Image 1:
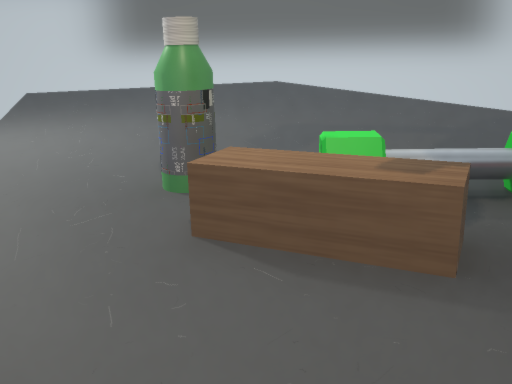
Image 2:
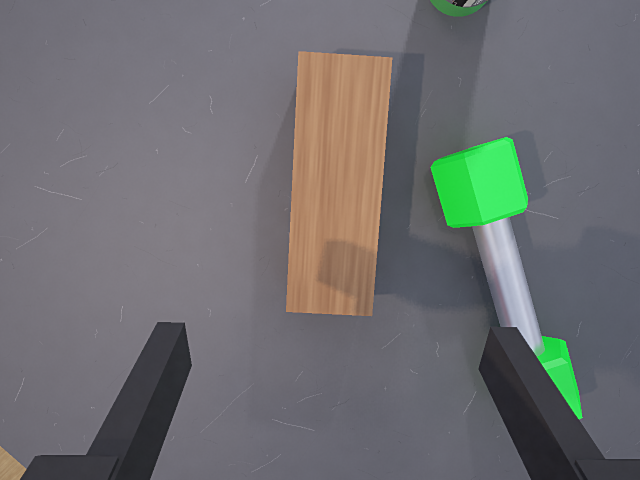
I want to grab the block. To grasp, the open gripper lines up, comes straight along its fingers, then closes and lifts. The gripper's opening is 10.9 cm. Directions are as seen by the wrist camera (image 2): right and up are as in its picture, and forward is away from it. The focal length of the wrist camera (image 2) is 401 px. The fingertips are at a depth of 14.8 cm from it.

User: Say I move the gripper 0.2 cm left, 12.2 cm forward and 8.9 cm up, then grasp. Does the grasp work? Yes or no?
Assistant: Yes

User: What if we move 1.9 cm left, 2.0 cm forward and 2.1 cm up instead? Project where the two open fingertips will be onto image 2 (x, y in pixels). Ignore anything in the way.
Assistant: (158, 281) and (418, 285)
